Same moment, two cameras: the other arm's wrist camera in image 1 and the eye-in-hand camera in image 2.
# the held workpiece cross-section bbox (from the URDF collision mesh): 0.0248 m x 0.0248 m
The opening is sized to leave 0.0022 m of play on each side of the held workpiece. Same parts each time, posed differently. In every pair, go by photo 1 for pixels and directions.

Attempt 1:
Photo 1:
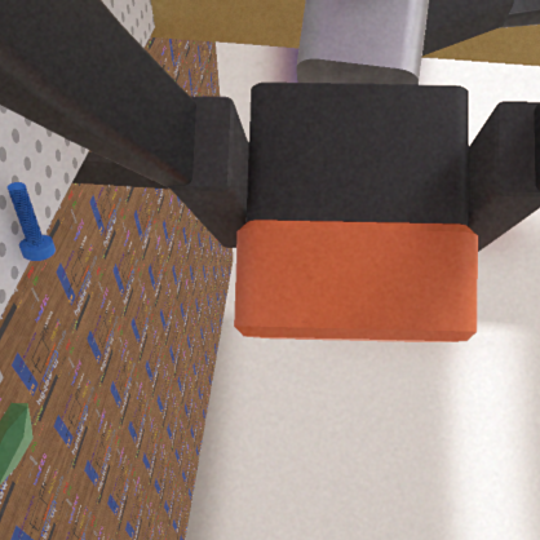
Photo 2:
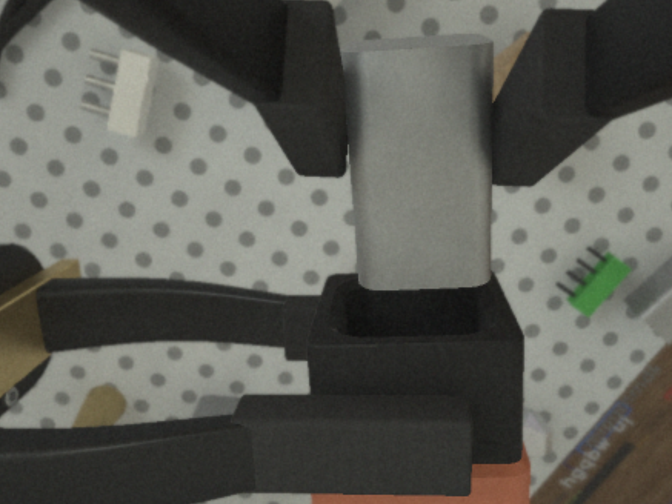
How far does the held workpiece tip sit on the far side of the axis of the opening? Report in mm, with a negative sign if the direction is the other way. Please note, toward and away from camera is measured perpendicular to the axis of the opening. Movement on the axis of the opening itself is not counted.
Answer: 2.4
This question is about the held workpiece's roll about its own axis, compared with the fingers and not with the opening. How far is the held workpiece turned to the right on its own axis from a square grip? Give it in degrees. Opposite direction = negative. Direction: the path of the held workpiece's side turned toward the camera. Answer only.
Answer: 0.6
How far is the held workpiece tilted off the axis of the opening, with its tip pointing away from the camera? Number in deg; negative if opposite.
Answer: 0.2
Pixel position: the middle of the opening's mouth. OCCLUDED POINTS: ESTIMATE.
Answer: x=354, y=129
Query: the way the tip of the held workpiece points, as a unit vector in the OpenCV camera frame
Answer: [-0.13, 0.99, -0.06]

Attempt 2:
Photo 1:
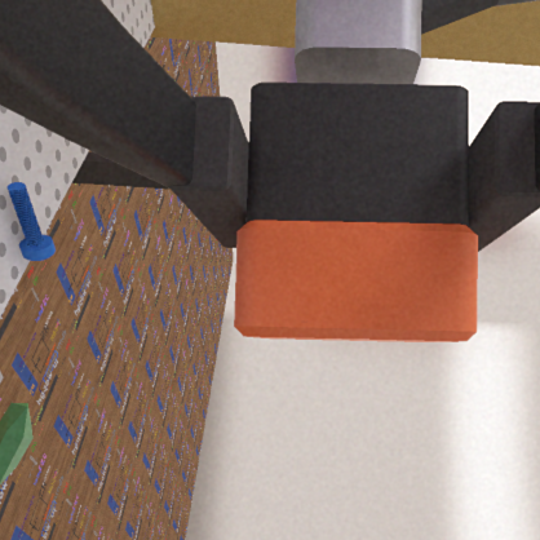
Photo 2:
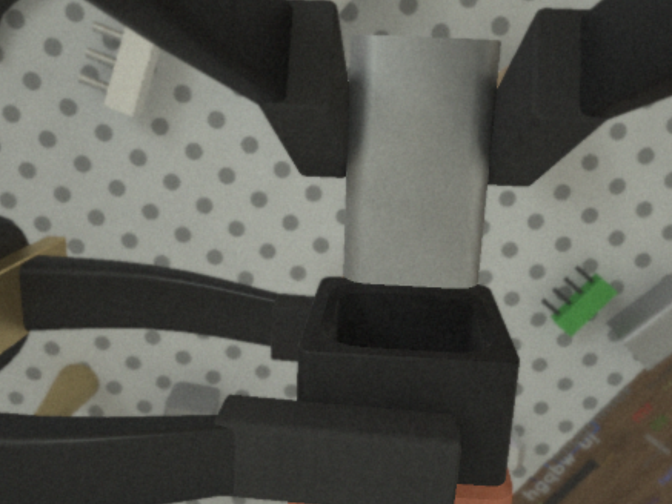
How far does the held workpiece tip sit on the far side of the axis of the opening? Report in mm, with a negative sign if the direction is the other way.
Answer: 0.0
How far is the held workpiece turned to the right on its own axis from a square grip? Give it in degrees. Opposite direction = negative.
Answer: 0.0
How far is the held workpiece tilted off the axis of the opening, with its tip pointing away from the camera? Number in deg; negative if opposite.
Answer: 0.0
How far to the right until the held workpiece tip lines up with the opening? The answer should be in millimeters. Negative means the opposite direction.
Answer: 0.0
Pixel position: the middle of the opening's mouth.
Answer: x=354, y=129
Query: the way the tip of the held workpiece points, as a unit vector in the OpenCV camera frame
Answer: [-0.02, 1.00, -0.07]
